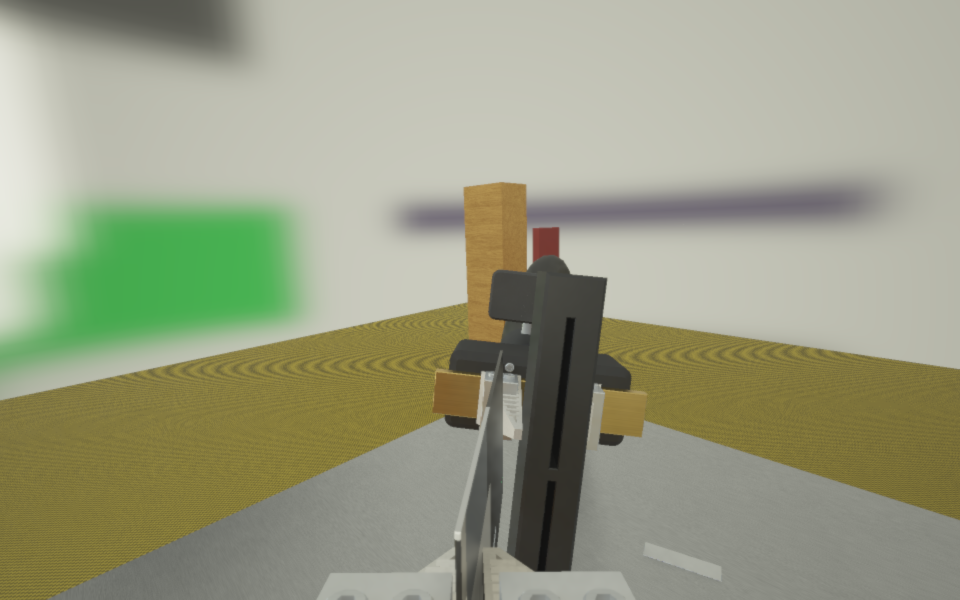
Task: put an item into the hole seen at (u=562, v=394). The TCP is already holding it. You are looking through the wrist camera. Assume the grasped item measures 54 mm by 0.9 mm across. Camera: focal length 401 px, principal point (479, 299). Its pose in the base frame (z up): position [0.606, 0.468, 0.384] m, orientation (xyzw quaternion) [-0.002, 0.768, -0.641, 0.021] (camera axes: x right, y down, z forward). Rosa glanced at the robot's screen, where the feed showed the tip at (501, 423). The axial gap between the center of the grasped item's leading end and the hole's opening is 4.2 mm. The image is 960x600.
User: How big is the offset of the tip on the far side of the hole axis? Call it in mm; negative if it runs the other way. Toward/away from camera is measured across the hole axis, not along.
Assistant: 5
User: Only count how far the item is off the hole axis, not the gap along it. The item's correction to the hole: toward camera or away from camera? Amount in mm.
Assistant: Toward camera, 5 mm.
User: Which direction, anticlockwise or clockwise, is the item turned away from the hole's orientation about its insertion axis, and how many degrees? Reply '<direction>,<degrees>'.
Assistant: anticlockwise,6
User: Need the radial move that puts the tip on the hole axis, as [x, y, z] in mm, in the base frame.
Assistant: [-22.0, -0.4, 8.9]
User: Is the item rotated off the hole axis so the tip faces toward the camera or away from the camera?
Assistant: toward
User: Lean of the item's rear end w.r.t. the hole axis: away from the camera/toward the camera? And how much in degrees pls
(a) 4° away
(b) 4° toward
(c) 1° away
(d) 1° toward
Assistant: a
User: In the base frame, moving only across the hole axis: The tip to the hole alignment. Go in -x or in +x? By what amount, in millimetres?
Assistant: -x, 22 mm
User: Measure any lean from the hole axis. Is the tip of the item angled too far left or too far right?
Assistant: Too far right
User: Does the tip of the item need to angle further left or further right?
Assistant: Further left
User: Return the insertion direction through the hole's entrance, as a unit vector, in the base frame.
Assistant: [-0.02, -0.99, -0.10]
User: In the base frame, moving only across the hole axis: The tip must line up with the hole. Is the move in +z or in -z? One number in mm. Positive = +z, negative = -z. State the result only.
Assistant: 9
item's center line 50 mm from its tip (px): (486, 523)
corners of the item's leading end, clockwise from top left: (500, 354), (502, 354), (502, 489), (500, 489)
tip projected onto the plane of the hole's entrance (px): (501, 419)
